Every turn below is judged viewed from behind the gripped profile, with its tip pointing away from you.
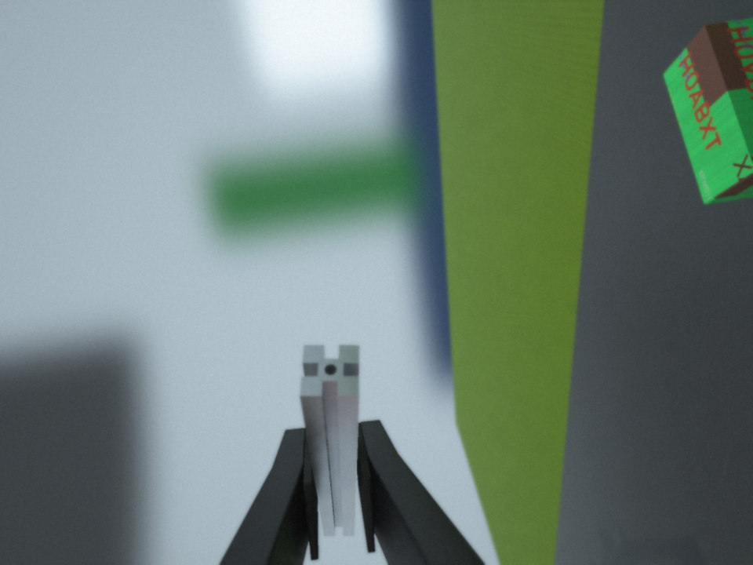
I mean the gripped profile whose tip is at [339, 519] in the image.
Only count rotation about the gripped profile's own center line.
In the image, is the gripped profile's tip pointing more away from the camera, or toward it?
away
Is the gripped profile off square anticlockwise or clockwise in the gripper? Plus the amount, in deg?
clockwise, 6°
